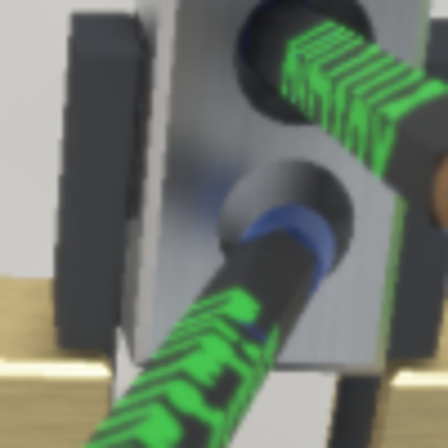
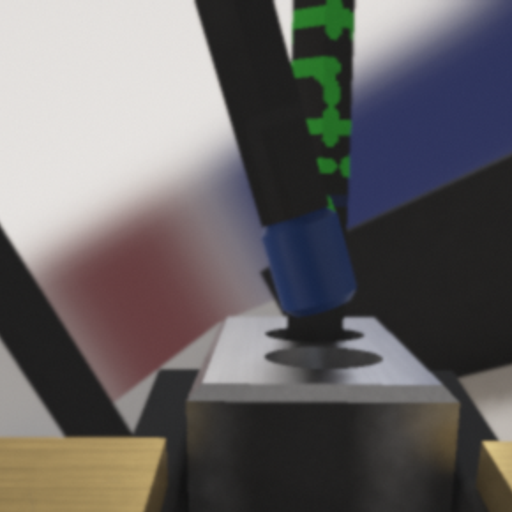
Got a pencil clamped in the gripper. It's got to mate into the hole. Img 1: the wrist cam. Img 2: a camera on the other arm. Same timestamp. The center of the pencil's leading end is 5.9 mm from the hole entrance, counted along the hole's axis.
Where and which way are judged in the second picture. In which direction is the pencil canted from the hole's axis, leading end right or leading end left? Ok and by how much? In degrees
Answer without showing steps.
right, 17 degrees
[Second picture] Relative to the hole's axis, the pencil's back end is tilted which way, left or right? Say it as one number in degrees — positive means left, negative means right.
17
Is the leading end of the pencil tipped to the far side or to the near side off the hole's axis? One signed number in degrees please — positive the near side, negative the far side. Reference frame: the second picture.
-4
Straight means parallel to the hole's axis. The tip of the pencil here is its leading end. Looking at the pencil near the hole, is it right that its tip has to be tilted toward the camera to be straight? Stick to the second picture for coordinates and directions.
Yes
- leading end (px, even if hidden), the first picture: [291, 246]
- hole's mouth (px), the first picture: [286, 227]
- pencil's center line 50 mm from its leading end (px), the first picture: [189, 400]
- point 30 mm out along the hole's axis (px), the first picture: [341, 298]
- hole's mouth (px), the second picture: [323, 357]
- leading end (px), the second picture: [321, 306]
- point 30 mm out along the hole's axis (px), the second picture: [331, 74]
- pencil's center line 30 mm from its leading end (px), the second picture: [241, 23]
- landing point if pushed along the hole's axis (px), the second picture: [320, 358]
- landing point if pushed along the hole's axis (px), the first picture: [281, 233]
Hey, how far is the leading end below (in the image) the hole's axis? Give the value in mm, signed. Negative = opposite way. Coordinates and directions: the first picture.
1
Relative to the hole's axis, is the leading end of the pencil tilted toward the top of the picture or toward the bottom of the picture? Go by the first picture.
up
